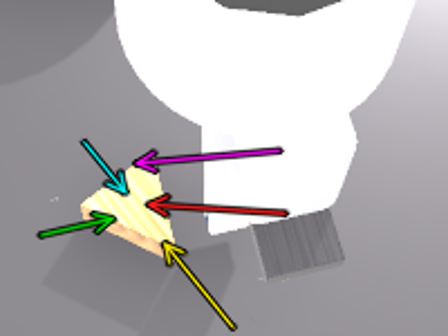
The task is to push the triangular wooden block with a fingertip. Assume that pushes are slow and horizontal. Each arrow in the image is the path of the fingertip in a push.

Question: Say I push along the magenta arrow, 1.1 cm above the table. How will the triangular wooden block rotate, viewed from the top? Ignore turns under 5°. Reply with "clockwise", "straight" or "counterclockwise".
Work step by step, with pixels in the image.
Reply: The push goes from (279, 150) to (137, 163).
In the image, it goes mostly left.
The center of mass is at (136, 208).
The push's line passes above the center of mass.
Pushing left, above the center of mass, turns it counterclockwise.
Answer: counterclockwise
